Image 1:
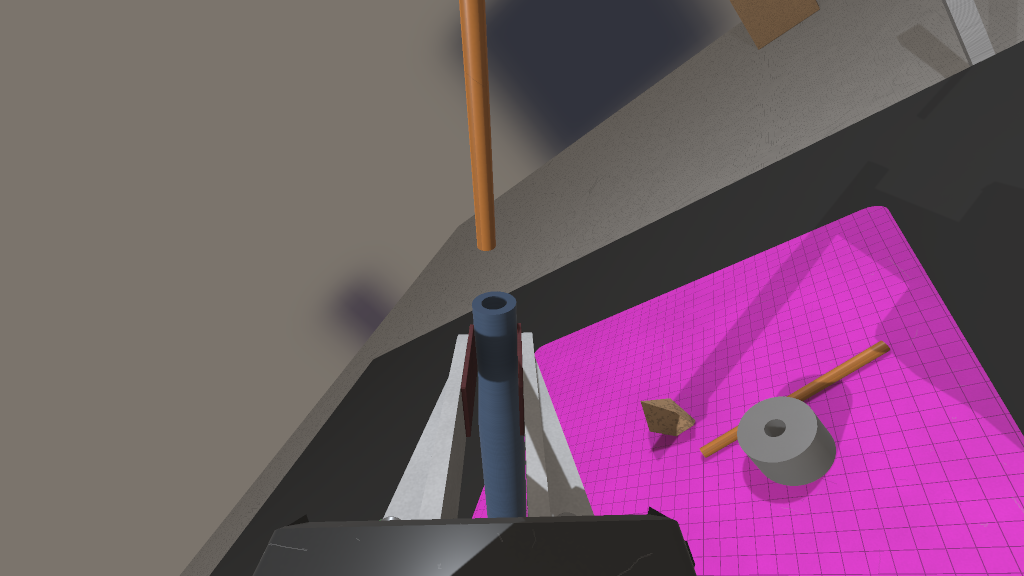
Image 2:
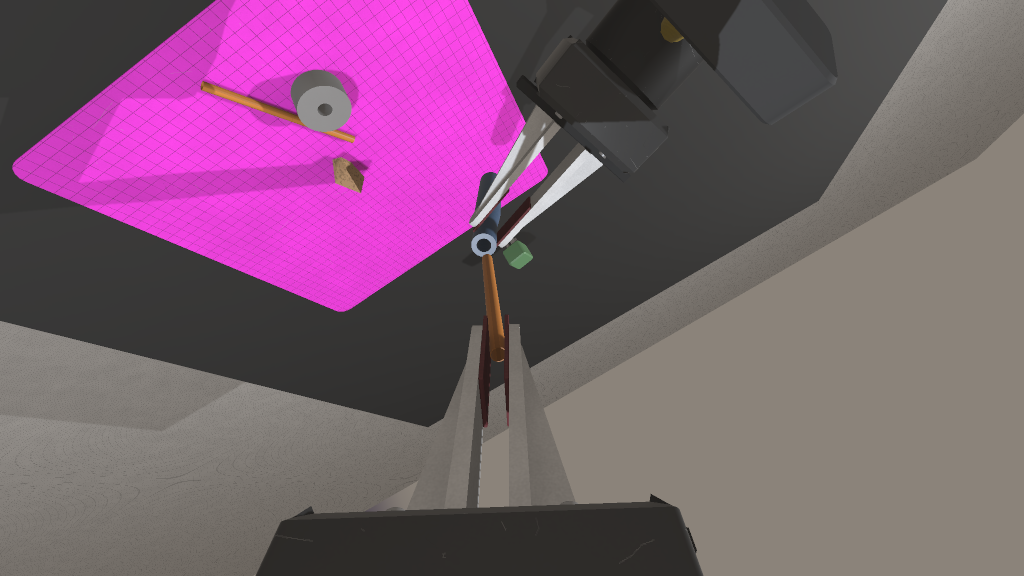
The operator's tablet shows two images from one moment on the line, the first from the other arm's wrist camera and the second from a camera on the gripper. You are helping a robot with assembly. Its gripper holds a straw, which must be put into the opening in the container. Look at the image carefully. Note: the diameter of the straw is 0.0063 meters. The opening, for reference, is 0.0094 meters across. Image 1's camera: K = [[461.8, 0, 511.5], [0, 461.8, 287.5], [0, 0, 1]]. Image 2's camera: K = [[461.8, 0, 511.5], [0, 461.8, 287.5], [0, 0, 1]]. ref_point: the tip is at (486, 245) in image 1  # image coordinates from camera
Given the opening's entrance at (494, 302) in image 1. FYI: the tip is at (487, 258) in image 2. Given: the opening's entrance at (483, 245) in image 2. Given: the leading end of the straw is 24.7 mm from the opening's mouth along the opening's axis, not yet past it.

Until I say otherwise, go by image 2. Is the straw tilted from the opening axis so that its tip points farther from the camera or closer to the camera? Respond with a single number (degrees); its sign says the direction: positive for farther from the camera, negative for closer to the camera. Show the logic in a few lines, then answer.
Tip at (487, 258)
50 mm back along its center line: (490, 290)
If it were straight, that would be at (483, 301)
The difference has a component of 11.2 px closer to the camera
At about 1.73 px/mm, that's 11.2 / 1.73 = 6.5 mm
Its back end leans asin(6.5 / 50) = 7° that way, so its tip points farther from the camera
So: 7
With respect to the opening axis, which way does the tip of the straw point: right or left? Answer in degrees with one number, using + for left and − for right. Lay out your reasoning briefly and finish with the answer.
Tip at (487, 258)
50 mm back along its center line: (490, 290)
If it were straight, that would be at (483, 301)
The difference has a component of 6.4 px right
At about 2.0 px/mm, that's 6.4 / 2.0 = 3.2 mm
Its back end leans asin(3.2 / 50) = 4° that way, so its tip points left
So: 4
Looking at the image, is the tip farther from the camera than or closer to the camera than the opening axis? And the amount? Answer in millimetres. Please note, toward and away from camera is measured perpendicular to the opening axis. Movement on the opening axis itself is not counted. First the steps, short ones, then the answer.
Image 2: tip at (487, 258), opening at (483, 245)
Image 1: tip at (486, 245), opening at (494, 302)
Let g be the gap along the axis, d the offset away from image 2's camera, and s the offset to the right in image 2
s ≈ 2.8 mm
In image 2 it looks 7.8 mm out along the axis: 0.4 g + 0.92 d - 0.01 s = 7.8
In image 1 it looks 19.2 mm out along the axis: 0.85 g + 0.46 d - 0.26 s = 19.2
Solving: g = 24.6 mm, d = -2.2 mm
So: 2.2 mm closer
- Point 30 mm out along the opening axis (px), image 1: (489, 226)
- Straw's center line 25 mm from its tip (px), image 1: (482, 176)
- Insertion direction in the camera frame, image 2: [-0.01, -0.48, 0.88]
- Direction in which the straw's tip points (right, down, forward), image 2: [-0.09, -0.37, 0.92]
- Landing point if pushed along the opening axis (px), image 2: (488, 242)
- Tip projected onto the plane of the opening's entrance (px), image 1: (490, 307)
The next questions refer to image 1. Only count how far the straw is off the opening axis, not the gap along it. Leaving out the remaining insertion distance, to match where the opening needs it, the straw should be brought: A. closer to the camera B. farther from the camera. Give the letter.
B
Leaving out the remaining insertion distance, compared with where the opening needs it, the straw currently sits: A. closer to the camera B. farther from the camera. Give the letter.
A
